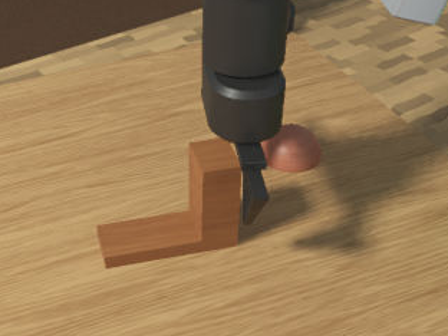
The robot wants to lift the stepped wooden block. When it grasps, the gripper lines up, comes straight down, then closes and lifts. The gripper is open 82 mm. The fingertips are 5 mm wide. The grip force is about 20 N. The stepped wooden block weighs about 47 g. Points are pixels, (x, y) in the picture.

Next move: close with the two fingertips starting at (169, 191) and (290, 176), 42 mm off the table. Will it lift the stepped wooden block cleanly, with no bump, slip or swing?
Yes.
